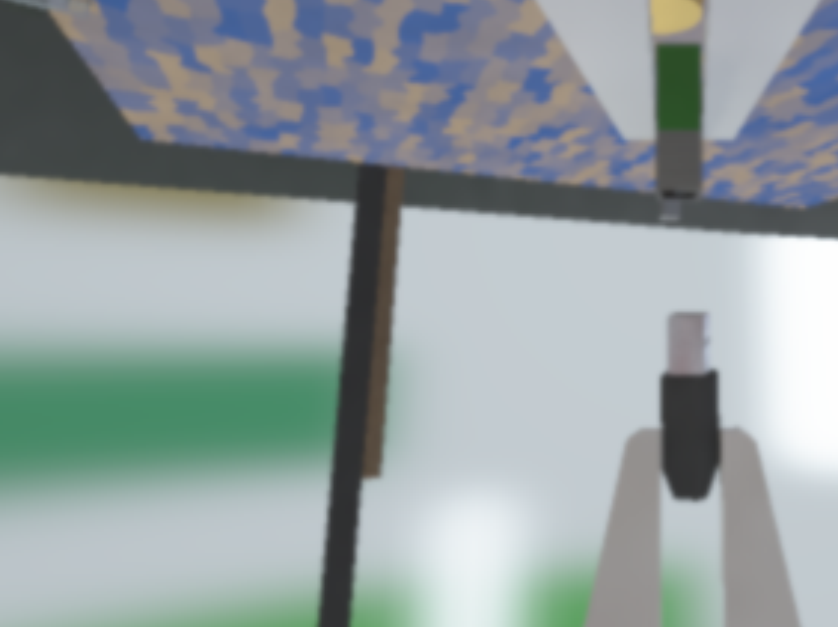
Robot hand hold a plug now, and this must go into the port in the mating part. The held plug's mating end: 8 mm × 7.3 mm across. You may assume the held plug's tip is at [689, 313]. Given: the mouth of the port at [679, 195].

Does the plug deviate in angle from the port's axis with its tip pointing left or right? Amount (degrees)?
0°

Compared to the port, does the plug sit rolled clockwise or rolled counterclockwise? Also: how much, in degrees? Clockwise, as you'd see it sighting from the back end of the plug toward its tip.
Unclear from this view: probably between 9° clockwise and 28° counterclockwise. I'd look again from closer, or from another side.

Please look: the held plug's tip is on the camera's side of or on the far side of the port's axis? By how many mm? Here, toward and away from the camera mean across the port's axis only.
Unclear from this view: somewhere between 6 mm to the camera's side and 6 mm to the far side. A closer look or another angle would help.

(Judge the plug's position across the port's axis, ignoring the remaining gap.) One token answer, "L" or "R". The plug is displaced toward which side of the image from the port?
R

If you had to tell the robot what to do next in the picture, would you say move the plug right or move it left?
I'd say move it left.

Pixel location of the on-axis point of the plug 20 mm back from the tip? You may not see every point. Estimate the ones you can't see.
[690, 411]

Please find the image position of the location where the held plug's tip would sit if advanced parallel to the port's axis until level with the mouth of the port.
[688, 191]

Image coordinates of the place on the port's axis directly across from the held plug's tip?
[679, 314]
